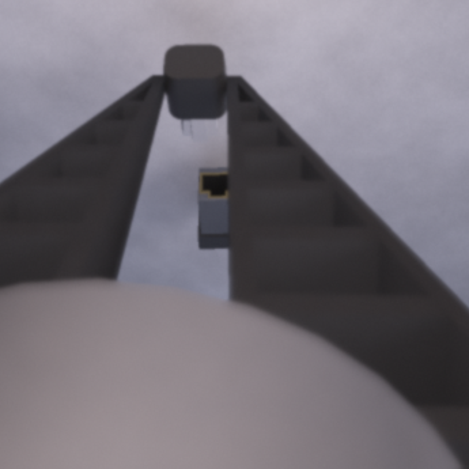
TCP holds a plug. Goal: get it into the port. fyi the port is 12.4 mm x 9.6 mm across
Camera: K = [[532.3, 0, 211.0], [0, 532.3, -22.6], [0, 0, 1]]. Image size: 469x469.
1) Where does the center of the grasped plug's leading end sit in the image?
(200, 127)
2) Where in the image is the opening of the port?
(218, 182)
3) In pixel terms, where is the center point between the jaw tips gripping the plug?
(196, 82)
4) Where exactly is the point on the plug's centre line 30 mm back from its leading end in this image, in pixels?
(195, 75)
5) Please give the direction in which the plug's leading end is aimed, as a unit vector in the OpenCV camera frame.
[0.04, 0.71, 0.70]
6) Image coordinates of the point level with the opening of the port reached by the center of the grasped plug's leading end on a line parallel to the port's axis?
(207, 192)
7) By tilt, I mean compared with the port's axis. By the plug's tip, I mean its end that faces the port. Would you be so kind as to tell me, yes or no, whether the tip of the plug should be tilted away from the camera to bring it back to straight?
No
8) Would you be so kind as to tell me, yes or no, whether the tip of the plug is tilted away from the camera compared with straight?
Yes
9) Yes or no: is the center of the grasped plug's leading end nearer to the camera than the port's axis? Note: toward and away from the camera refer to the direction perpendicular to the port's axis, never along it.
yes
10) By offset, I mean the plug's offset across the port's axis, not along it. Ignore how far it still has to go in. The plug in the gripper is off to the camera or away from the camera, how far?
To the camera, 3.8 mm.
